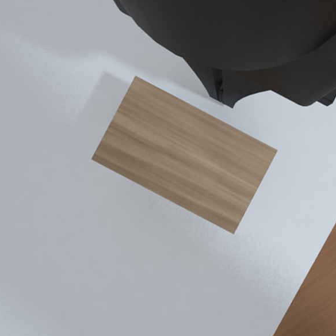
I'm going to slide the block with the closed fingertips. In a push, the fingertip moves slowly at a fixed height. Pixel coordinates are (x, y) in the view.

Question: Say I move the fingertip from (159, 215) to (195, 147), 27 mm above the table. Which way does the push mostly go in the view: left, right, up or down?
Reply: up

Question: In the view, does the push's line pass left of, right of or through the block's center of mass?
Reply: Through it

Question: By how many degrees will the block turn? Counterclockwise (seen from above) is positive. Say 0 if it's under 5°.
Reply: 0
